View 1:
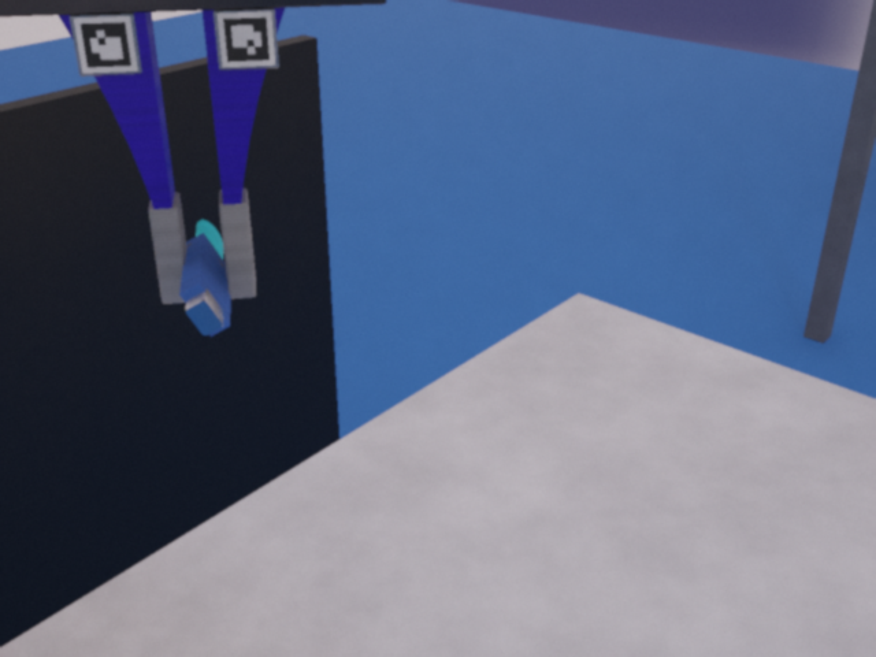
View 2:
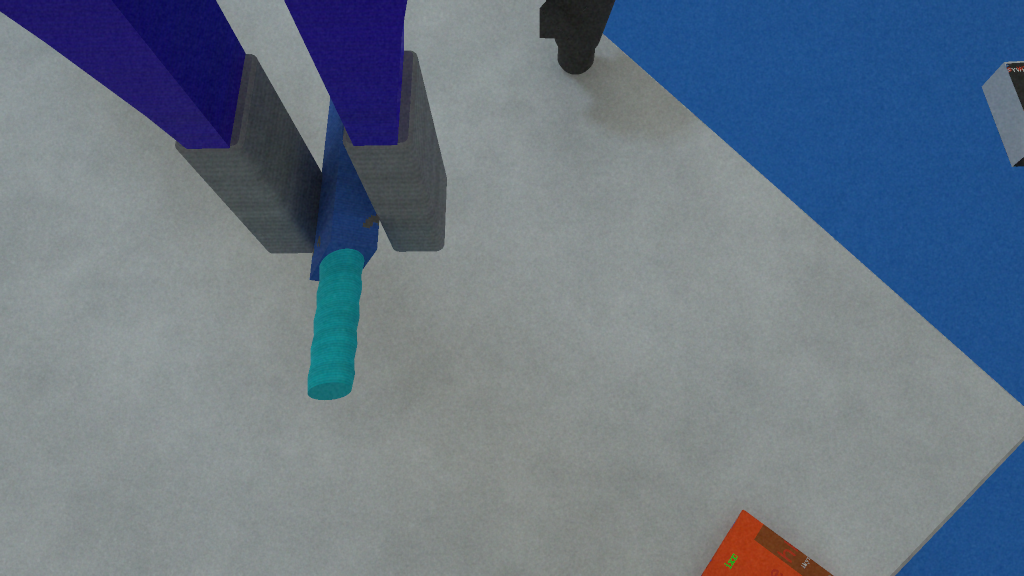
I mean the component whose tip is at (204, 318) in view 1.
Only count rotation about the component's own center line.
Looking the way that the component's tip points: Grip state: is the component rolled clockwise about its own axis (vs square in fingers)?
yes

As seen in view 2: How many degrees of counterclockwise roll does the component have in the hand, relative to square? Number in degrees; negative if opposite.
-27
